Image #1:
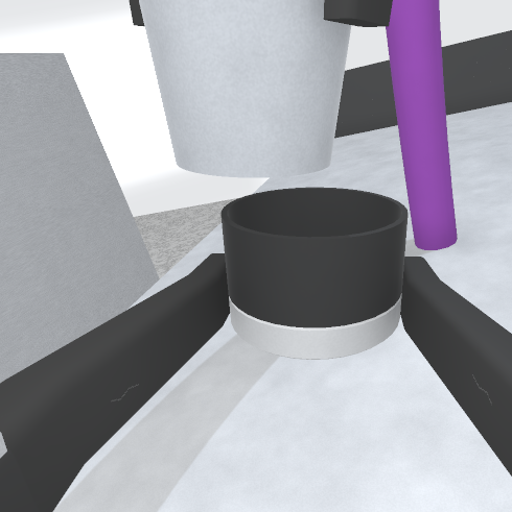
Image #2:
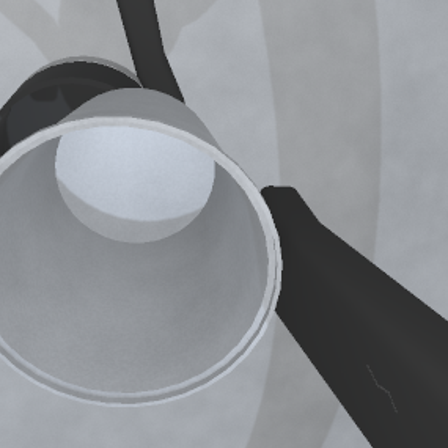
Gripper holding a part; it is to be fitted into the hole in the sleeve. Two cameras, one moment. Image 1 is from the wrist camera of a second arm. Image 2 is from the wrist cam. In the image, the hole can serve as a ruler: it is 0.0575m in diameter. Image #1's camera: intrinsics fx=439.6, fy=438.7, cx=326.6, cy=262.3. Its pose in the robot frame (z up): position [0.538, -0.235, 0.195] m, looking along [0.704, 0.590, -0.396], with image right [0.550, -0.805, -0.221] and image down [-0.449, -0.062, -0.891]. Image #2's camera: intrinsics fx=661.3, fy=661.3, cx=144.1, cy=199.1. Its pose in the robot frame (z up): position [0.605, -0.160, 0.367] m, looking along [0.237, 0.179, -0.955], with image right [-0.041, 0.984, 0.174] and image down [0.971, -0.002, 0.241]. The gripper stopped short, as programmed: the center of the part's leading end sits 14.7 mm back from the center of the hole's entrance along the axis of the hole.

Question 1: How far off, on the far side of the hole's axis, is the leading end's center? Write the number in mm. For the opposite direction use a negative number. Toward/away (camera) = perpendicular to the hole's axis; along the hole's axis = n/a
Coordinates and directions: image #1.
7.5
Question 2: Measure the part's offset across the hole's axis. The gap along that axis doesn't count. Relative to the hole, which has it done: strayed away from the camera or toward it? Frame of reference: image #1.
away
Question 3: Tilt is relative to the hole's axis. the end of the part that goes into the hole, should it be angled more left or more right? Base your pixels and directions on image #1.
right
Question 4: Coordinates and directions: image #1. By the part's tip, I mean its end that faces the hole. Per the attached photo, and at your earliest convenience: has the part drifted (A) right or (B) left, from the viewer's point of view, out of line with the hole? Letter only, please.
B
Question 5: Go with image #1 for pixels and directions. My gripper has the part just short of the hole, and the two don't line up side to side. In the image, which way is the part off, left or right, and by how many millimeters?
Left, 19.3 mm
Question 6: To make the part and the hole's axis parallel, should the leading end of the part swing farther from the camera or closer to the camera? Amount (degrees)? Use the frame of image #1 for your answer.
closer, 1°
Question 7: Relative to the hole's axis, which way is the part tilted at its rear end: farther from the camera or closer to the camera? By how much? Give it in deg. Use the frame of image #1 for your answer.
closer, 1°
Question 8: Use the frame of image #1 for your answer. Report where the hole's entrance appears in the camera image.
(314, 208)
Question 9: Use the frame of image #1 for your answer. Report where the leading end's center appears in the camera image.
(255, 160)
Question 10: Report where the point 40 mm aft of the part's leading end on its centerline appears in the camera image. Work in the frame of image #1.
(250, 24)
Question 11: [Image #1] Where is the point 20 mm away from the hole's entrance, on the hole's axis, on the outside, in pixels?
(314, 147)
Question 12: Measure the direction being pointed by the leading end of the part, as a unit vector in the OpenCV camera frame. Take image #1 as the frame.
[-0.03, 0.91, 0.40]
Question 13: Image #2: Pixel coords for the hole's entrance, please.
(75, 170)
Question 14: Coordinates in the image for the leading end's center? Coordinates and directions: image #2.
(134, 169)
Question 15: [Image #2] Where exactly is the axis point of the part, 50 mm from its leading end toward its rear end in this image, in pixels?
(123, 240)
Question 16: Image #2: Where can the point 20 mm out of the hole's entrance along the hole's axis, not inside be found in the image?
(68, 192)
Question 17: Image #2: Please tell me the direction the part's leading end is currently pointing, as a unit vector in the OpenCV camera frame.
[0.04, -0.37, 0.93]
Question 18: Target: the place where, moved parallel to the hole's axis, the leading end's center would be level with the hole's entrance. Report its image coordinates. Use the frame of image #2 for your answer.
(135, 154)
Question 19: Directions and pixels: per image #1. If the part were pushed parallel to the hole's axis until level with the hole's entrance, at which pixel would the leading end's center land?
(257, 203)
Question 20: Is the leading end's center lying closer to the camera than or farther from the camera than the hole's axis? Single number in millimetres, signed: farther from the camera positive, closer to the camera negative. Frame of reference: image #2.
-9.5
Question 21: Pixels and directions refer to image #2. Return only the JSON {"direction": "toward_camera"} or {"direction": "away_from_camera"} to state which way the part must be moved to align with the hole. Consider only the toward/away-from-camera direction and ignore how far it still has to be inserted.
{"direction": "away_from_camera"}
